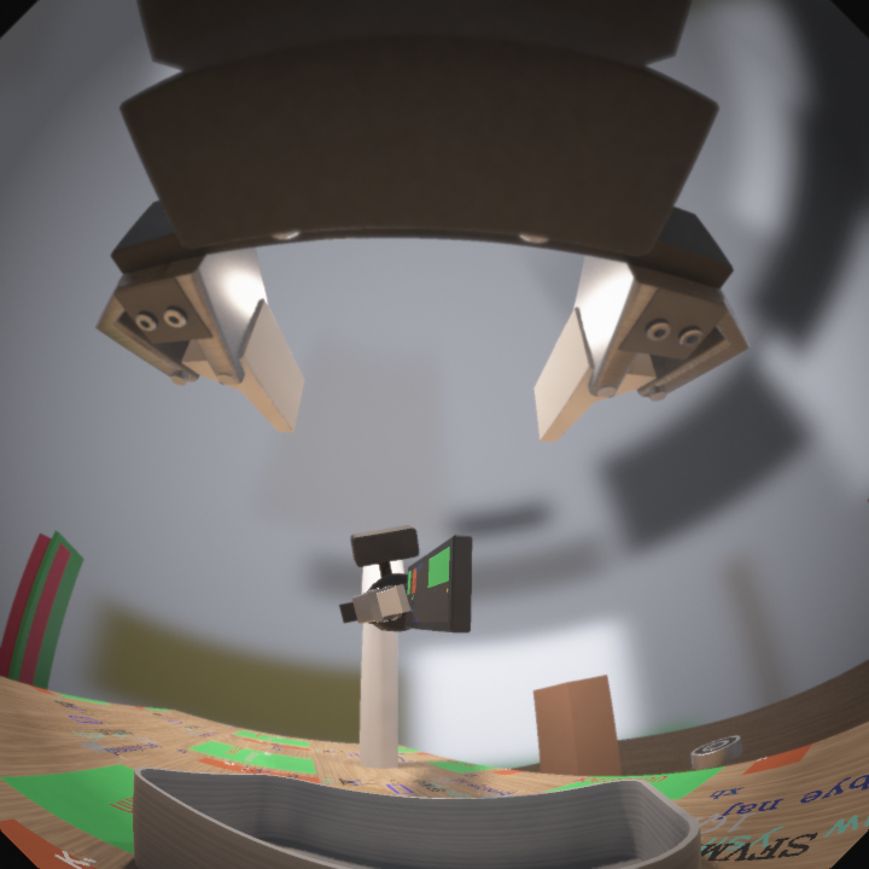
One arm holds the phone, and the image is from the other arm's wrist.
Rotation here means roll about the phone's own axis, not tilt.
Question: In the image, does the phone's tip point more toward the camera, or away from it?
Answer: toward
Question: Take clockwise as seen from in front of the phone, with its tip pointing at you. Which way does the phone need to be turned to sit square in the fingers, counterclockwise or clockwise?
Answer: counterclockwise
